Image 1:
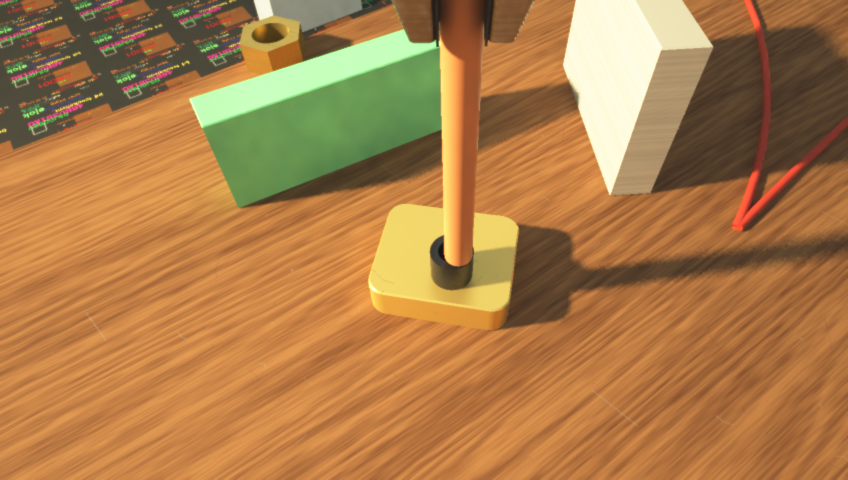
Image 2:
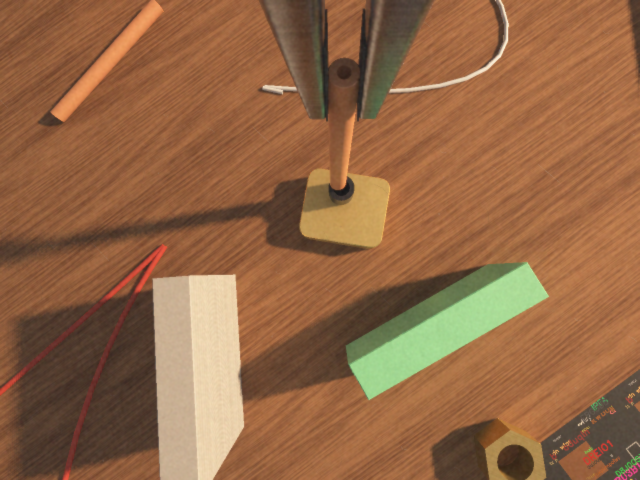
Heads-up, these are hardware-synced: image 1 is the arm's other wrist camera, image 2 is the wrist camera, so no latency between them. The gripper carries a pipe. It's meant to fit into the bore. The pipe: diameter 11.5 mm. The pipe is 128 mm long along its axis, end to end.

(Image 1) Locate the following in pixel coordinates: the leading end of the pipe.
x=458, y=254
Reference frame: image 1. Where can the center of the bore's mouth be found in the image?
x=451, y=251
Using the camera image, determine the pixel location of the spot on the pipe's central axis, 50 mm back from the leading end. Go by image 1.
x=459, y=172
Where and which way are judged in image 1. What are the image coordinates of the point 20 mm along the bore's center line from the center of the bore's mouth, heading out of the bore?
x=452, y=220
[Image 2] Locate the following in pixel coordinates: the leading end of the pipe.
x=337, y=182
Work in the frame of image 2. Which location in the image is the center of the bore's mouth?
x=341, y=187
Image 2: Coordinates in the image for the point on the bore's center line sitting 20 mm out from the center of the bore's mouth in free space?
x=342, y=180
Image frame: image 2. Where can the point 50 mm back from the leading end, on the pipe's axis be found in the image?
x=339, y=156
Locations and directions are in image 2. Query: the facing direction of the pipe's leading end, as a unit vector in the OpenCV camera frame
[0.04, 0.12, 0.99]
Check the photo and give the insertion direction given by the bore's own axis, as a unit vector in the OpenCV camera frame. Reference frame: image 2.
[0.05, 0.08, 1.00]
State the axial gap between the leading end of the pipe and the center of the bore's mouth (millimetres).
2.3 mm
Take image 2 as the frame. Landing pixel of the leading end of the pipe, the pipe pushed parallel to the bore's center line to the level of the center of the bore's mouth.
x=337, y=182
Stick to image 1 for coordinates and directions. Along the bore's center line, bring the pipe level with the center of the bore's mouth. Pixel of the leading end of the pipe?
x=458, y=257
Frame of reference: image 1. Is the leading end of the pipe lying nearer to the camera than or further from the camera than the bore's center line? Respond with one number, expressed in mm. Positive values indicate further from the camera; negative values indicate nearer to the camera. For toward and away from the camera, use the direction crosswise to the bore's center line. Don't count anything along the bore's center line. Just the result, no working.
-3.5
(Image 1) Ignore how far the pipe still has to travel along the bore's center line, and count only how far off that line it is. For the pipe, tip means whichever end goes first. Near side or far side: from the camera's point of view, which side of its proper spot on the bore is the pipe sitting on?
Near side
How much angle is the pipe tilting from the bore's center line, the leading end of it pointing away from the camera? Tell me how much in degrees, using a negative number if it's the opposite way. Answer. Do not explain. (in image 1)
2
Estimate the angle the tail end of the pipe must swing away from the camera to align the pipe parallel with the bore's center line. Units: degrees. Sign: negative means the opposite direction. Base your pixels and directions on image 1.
2
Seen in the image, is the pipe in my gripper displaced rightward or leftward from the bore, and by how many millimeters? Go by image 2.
Leftward, 2.7 mm
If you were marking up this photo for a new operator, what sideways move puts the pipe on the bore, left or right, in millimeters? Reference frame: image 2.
Right, 2.7 mm
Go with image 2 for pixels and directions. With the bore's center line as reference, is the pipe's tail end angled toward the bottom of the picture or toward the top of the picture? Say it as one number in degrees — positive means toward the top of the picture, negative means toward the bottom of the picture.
2
